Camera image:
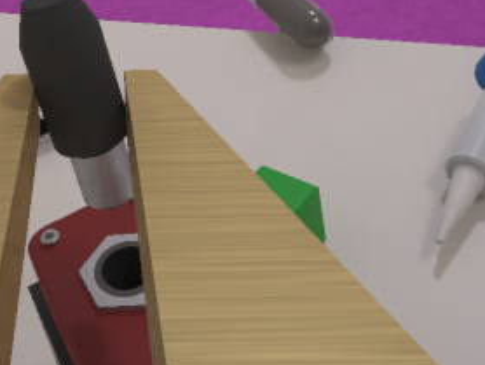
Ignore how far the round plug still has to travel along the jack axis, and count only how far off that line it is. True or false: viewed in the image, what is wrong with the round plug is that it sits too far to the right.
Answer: True
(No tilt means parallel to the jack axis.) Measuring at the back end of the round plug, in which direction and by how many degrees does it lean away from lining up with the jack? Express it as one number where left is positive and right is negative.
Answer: +2°
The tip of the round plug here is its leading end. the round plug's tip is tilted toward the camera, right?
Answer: yes
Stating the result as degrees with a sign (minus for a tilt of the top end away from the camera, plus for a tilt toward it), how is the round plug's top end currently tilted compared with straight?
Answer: -5°
